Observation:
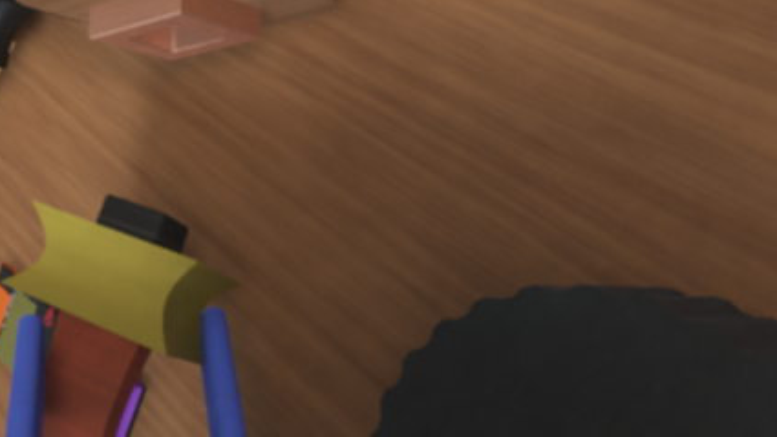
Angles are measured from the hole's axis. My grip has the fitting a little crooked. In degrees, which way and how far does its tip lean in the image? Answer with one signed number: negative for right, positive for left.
-21°

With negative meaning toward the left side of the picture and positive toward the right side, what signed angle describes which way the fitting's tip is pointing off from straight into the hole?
+21°

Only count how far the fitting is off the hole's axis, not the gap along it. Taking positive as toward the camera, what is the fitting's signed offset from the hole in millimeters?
-6.4 mm

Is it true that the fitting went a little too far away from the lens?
Yes

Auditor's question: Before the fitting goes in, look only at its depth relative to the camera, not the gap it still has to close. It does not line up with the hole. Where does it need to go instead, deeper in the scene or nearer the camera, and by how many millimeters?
Nearer the camera, 6.4 mm

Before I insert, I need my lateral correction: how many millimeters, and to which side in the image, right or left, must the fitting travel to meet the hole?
5.2 mm, right

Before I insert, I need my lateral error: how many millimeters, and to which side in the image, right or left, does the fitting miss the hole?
5.2 mm, left
